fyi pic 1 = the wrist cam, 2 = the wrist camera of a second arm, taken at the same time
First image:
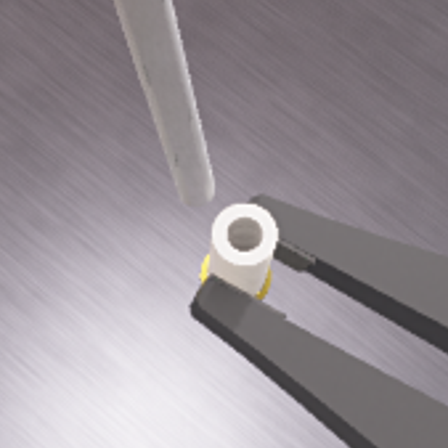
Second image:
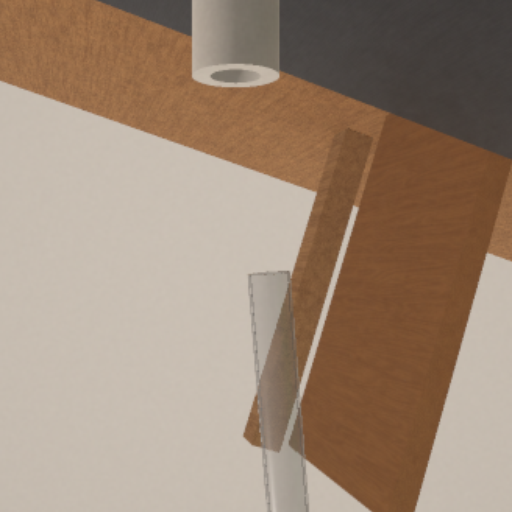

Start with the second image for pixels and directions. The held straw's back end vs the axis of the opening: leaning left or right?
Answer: Right
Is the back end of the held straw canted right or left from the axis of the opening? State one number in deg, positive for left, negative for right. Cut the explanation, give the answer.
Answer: -4.6
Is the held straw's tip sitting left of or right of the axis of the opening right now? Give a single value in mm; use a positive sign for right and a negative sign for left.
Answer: 5.1
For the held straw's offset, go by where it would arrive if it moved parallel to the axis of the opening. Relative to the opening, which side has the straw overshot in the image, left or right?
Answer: Right
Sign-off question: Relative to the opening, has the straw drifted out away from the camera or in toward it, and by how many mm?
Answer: Out away from the camera, 9.3 mm
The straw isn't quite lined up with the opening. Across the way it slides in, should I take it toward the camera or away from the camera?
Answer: toward
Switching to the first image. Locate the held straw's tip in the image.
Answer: [196, 189]
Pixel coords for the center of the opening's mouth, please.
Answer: [244, 234]
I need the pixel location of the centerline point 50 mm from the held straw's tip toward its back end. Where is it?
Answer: [168, 90]
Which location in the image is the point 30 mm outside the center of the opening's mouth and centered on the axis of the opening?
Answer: [254, 186]
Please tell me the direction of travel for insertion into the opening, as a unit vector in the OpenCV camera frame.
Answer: [0.07, 0.24, 0.97]
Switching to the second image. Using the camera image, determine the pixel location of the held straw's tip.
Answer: [268, 273]
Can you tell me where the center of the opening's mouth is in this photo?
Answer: [235, 76]
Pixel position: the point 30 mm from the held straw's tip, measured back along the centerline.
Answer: [283, 456]
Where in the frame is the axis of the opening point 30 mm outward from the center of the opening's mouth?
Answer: [235, 275]
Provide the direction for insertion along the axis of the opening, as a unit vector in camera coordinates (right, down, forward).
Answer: [0.00, -1.00, 0.04]
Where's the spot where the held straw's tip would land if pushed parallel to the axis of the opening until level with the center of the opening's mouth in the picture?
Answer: [268, 91]
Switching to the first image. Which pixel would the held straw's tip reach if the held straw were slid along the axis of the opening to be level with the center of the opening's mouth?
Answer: [192, 236]
